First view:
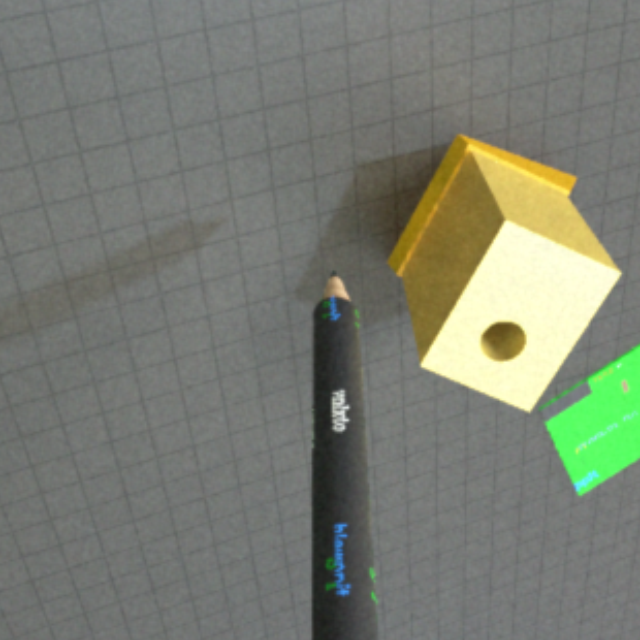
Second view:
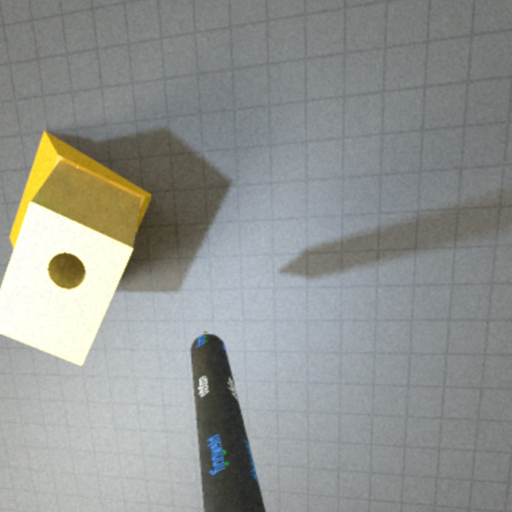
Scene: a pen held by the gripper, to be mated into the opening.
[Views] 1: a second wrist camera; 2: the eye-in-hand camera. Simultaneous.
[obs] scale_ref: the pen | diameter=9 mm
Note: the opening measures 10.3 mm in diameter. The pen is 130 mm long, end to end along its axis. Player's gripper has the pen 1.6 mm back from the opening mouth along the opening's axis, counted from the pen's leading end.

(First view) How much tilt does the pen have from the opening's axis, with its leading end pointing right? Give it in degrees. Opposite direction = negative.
2
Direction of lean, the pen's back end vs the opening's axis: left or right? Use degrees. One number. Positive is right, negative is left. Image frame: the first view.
-2
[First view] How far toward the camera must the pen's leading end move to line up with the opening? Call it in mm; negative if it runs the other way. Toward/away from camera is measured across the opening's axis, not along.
-25.9
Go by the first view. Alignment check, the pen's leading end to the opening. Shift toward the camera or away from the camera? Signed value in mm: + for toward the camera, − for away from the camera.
-25.9
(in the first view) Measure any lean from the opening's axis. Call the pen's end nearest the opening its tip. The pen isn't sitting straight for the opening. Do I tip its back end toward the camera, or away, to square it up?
Toward
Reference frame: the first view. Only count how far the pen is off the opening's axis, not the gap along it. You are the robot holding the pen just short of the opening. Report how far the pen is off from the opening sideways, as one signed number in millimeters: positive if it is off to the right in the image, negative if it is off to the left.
-31.8 mm
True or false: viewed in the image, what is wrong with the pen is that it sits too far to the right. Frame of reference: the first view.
False
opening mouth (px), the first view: (503, 341)
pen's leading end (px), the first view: (334, 272)
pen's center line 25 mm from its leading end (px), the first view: (336, 343)
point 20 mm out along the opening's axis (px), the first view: (520, 388)
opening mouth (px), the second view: (66, 271)
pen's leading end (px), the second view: (205, 333)
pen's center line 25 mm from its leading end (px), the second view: (210, 362)
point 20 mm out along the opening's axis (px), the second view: (55, 300)
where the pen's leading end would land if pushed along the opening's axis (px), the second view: (205, 330)
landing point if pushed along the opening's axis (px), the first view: (334, 269)
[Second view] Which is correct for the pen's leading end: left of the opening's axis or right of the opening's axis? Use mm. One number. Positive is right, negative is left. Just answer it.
39.3
